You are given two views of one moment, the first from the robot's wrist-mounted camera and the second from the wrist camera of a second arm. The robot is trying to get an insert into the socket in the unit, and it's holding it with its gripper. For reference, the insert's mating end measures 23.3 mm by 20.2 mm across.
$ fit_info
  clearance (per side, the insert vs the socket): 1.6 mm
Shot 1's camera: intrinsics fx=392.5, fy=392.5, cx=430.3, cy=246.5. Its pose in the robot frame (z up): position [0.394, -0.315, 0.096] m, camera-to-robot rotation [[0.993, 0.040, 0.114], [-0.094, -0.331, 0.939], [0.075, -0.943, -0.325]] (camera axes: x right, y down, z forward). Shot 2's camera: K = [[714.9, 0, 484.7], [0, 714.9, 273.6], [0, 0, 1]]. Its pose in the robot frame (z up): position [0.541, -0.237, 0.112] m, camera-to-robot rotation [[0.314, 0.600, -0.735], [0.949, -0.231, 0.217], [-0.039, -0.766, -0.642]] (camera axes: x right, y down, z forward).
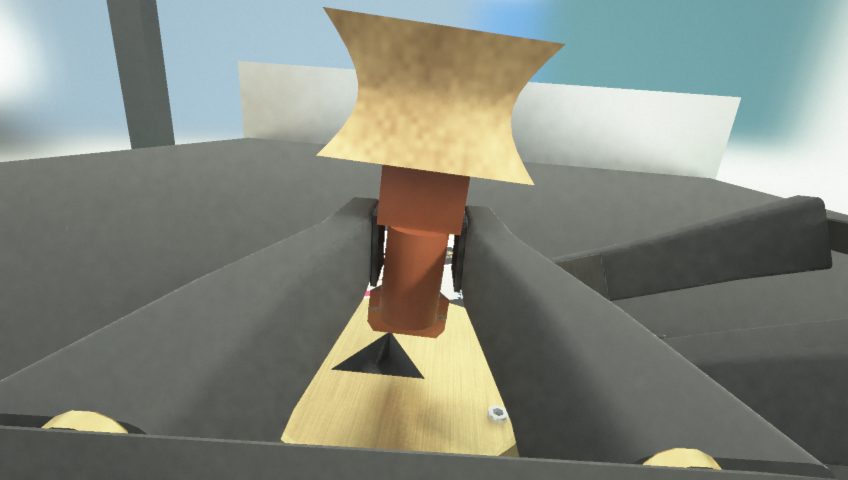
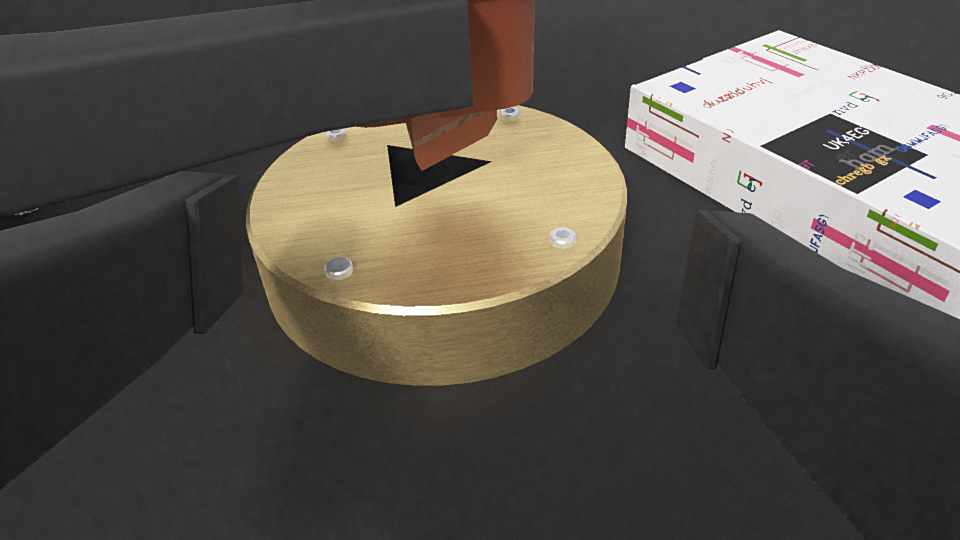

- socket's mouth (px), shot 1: (382, 357)
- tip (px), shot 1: (405, 325)
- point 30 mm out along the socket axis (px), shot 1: (385, 271)
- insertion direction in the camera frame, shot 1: [-0.08, 0.94, 0.32]
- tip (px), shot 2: (439, 142)
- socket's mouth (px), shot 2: (425, 169)
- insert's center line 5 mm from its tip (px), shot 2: (437, 123)
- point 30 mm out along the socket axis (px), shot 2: (412, 49)
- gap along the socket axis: 11 mm
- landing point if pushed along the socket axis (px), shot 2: (443, 182)
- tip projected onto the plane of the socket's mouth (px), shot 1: (404, 353)

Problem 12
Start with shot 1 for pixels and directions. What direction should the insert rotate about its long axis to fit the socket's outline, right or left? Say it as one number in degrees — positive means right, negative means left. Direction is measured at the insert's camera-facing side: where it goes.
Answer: -3

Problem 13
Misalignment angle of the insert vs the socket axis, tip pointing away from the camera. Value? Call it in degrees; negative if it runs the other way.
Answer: 0

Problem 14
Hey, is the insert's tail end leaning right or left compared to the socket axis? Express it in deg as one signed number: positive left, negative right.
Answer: -3

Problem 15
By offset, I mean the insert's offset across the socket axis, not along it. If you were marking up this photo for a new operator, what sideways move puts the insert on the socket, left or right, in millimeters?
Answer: Left, 7 mm

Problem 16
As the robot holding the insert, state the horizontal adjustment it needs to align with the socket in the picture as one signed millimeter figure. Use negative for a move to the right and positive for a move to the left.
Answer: +7 mm

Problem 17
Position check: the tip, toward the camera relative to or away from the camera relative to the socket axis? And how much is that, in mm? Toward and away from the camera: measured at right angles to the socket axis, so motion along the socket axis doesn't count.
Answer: away, 3 mm

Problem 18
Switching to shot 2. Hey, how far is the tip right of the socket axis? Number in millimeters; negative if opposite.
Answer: +4

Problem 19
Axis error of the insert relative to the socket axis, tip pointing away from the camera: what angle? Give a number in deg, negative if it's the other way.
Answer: +3

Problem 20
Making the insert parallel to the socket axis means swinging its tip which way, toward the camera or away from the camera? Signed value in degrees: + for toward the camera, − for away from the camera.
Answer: +3
